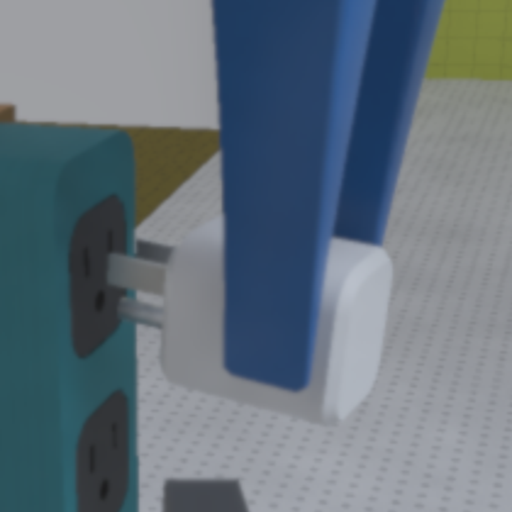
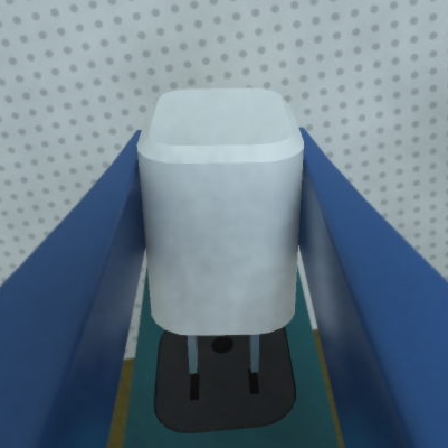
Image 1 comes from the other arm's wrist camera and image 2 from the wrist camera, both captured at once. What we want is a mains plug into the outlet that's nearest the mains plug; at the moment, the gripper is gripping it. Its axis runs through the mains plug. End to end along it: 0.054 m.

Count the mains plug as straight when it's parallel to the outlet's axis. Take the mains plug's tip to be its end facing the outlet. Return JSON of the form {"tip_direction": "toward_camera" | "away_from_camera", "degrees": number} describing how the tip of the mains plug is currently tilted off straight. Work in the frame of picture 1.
{"tip_direction": "away_from_camera", "degrees": 3.7}
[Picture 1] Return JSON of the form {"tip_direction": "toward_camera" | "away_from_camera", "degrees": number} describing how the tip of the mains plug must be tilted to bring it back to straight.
{"tip_direction": "toward_camera", "degrees": 3.7}
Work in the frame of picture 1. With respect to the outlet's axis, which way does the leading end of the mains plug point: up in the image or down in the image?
Up
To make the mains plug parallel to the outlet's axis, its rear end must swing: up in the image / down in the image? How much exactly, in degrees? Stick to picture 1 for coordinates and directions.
5.8° up
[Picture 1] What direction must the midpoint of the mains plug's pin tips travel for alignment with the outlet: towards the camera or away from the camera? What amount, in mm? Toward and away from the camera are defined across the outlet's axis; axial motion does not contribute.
0.4 mm away
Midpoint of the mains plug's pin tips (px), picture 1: (121, 282)
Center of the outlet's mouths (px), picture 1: (99, 276)
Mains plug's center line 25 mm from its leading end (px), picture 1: (229, 307)
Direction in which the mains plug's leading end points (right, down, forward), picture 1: [-0.82, -0.24, 0.52]
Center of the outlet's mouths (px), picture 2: (223, 364)
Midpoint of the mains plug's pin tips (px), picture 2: (223, 345)
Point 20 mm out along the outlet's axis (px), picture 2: (212, 297)
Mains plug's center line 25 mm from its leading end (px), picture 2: (222, 249)
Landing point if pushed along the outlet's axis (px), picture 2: (226, 362)
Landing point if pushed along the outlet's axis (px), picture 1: (98, 279)
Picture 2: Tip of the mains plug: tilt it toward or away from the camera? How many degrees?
Away, 3.6°
